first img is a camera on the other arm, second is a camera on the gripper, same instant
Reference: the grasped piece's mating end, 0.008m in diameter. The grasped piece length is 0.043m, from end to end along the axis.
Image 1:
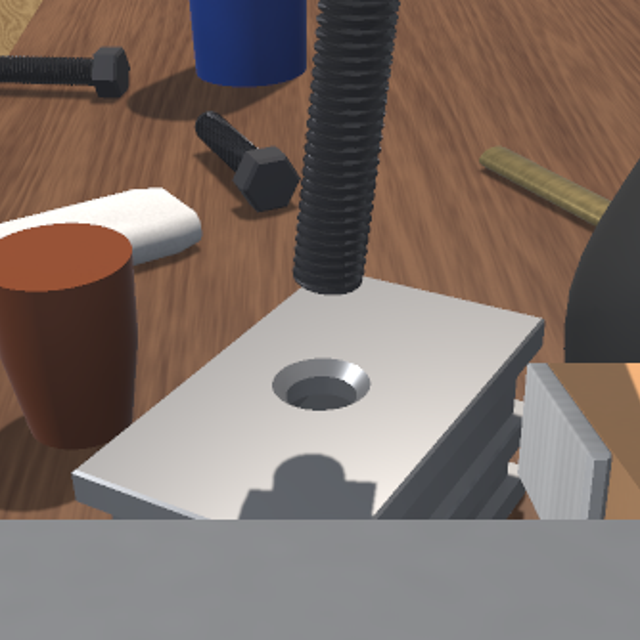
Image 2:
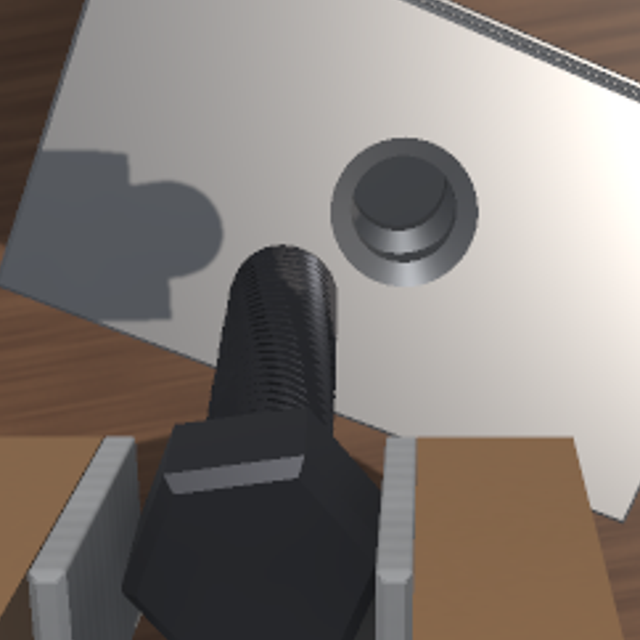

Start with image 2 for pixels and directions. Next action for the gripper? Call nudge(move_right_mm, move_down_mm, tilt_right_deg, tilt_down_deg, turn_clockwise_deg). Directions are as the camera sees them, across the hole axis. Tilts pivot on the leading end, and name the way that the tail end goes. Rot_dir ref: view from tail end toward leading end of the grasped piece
nudge(9.6, -2.2, 1, -7, 0)
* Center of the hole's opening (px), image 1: (321,383)
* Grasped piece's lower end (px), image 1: (327,279)
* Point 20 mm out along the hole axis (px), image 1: (318,238)
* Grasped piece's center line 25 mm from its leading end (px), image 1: (353,49)
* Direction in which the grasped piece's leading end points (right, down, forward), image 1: [-0.07, 0.79, 0.61]
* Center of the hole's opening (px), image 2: (404,213)
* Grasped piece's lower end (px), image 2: (283,294)
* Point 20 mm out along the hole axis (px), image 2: (414,263)
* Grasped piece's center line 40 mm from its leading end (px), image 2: (258,549)
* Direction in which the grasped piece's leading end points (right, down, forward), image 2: [-0.04, -0.48, 0.87]
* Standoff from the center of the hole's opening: 19.7 mm
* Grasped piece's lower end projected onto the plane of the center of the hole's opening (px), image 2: (290,241)
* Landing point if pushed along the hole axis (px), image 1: (329,427)
